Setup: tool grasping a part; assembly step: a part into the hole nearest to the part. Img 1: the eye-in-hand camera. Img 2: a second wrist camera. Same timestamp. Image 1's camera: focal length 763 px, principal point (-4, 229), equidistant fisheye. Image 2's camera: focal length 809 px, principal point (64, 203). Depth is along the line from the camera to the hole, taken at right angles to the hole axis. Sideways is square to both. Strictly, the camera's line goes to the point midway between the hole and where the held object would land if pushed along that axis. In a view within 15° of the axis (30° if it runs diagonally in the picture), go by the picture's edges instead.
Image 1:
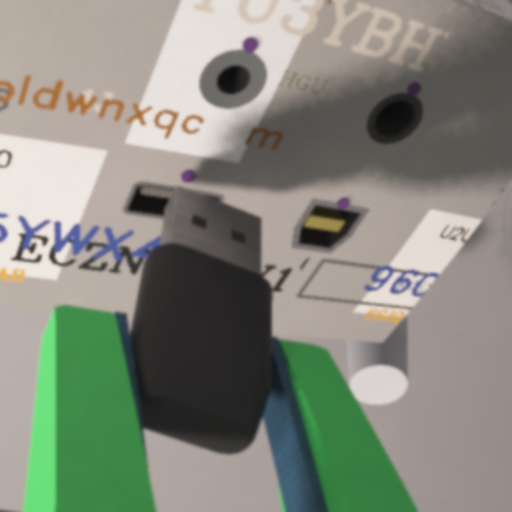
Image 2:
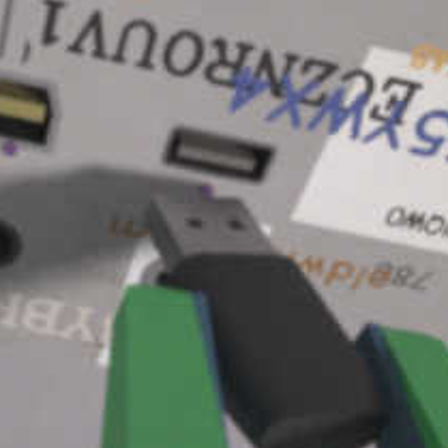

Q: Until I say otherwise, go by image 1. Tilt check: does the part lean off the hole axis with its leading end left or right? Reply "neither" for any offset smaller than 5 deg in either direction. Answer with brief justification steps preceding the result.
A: Leading end at (213, 212)
30 mm back along its center line: (195, 400)
If it were straight, that would be at (274, 414)
The difference has a component of 72.4 px left
At about 9.76 px/mm, that's 72.4 / 9.76 = 7.4 mm
Its back end leans asin(7.4 / 30) = 14° that way, so its leading end points right
Answer: Right

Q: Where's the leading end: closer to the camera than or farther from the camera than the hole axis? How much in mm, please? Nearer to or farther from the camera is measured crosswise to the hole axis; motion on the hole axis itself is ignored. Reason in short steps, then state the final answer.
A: Image 1: leading end at (213, 212), hole at (174, 203)
Image 2: leading end at (191, 209), hole at (219, 155)
Let g be the gap along the axis, d the offset away from image 1's camera, and s the offset to the right in image 1
s ≈ 4.7 mm
In image 1 it looks 2.5 mm out along the axis: 0.71 g + 0.7 d - 0.02 s = 2.5
In image 2 it looks 5.7 mm out along the axis: 0.53 g - 0.84 d + 0.11 s = 5.7
Solving: g = 6.0 mm, d = -2.4 mm
Answer: 2.4 mm closer

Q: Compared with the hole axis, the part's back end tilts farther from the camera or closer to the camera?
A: Closer

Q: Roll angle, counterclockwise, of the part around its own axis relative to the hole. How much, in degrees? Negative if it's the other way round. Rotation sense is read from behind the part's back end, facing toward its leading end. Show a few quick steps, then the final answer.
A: Across its leading end, its midline runs from (170, 196) to (255, 229)
Matched to the hole, that would run from (170, 197) to (255, 228)
So it's rolled about 1° clockwise
Answer: -1
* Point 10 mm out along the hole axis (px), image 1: (189, 257)
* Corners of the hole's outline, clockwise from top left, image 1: (137, 184), (221, 197), (207, 222), (126, 210)
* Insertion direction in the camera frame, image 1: [-0.03, -0.71, 0.71]
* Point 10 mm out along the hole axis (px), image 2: (227, 201)
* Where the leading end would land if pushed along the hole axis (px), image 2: (188, 181)
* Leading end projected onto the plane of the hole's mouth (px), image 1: (203, 181)
